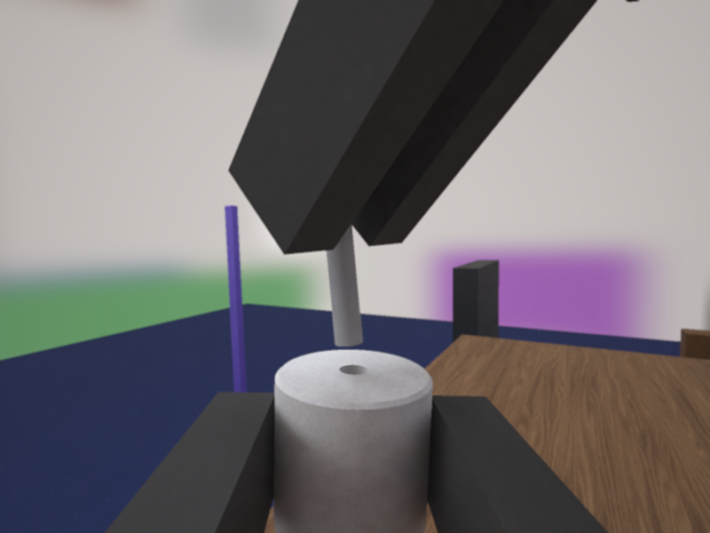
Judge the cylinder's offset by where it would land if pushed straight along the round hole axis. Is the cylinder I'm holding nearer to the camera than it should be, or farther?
It's nearer than it should be.
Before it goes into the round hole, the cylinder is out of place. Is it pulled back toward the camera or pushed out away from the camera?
Pulled back
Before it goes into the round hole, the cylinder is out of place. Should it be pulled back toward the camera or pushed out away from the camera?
Pushed out
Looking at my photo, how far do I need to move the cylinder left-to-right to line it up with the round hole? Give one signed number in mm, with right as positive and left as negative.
+1.2 mm
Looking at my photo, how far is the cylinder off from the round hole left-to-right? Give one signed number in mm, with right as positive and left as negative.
-1.2 mm
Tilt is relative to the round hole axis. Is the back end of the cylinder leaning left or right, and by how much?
Left, 7°
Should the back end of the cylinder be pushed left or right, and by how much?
Right, 7°
